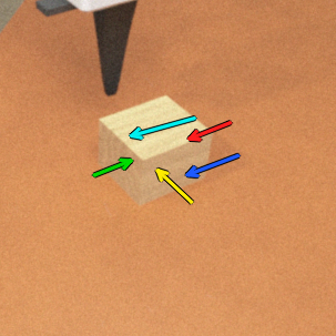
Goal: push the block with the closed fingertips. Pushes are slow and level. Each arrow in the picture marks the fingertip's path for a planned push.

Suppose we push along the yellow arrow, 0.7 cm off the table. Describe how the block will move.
It slides along with almost no turn.
